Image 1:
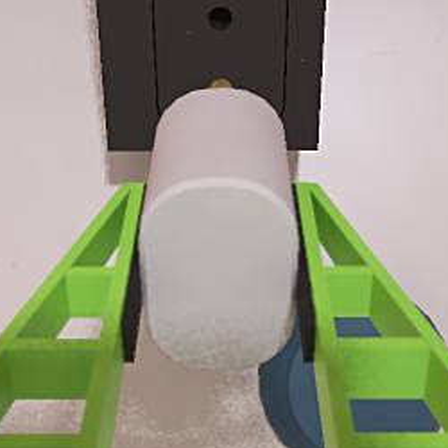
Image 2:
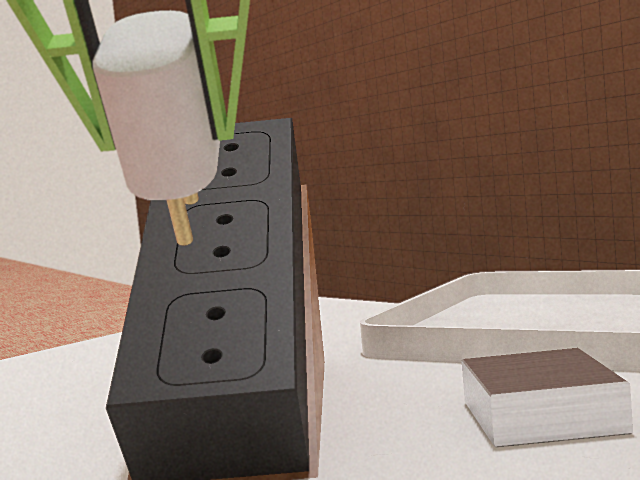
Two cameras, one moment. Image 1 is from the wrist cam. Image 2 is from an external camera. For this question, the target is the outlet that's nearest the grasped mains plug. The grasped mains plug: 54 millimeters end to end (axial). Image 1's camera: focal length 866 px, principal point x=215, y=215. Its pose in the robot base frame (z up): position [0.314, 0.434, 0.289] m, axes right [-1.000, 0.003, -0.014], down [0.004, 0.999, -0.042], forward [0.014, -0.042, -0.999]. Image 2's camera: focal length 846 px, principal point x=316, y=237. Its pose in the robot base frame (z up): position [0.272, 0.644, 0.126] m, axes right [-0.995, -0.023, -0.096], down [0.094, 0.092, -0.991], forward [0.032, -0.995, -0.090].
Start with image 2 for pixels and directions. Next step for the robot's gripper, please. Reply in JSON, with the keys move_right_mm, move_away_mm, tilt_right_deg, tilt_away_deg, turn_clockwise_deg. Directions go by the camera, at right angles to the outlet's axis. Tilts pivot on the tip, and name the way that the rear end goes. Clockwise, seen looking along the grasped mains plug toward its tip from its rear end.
{"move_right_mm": -0.3, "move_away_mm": 0.5, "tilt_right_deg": 0, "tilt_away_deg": 0, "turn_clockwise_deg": 0}
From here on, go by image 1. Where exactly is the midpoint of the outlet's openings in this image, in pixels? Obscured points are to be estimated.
x=220, y=56
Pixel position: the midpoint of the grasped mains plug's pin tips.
x=221, y=132
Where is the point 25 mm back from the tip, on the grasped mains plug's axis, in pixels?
x=220, y=190
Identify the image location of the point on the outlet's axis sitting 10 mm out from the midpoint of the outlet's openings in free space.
x=220, y=71
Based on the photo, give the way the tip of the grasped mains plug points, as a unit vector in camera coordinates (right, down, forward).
[0.01, -0.50, 0.87]
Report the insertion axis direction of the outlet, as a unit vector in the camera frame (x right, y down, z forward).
[0.01, -0.50, 0.87]
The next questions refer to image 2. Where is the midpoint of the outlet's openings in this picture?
x=213, y=334
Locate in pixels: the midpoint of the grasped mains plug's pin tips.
x=188, y=220
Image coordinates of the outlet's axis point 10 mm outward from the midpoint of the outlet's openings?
x=208, y=310
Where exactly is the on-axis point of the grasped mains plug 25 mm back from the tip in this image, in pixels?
x=170, y=144
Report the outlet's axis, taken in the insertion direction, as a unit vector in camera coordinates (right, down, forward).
[0.09, 0.79, 0.61]
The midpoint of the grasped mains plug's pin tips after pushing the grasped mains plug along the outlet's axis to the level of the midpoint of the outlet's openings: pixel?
x=215, y=334
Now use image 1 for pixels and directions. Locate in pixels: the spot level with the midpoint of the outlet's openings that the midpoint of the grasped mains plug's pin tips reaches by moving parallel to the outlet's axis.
x=221, y=58
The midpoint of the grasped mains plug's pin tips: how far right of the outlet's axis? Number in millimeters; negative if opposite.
0.4
